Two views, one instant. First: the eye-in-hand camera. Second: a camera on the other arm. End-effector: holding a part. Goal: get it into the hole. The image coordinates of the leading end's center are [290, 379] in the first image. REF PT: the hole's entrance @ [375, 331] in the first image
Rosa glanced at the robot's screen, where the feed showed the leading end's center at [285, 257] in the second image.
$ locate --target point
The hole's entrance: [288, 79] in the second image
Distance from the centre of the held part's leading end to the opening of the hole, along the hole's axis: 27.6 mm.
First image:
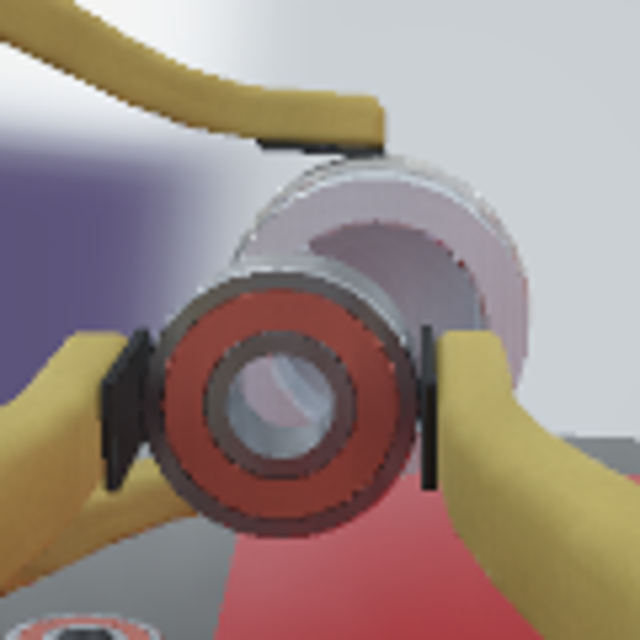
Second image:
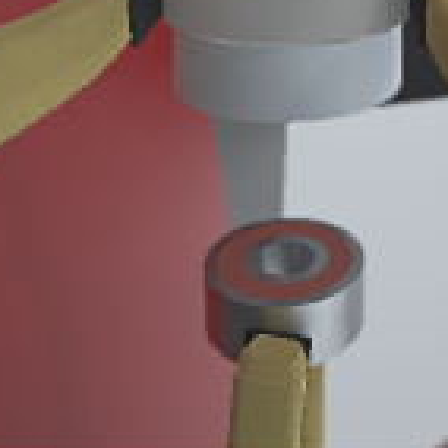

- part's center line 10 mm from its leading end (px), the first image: [280, 405]
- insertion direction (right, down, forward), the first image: [-0.02, -0.16, 0.99]
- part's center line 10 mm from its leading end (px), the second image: [285, 314]
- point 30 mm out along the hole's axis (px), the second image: [288, 243]
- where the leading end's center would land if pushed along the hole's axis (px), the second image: [285, 96]
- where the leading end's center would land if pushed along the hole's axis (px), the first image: [309, 325]
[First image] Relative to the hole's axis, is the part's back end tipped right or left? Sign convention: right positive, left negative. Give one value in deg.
0
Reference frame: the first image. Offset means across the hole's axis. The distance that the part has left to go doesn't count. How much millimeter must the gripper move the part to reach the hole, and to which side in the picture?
8 mm to the right
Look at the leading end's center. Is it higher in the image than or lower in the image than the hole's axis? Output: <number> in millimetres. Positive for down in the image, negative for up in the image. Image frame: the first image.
-1
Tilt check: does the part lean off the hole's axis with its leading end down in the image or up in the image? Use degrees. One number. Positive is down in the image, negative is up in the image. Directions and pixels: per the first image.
0
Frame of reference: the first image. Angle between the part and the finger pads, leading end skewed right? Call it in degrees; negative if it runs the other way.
0
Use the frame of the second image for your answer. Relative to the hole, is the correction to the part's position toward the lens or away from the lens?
Away from the lens
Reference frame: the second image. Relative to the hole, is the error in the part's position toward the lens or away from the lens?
Toward the lens
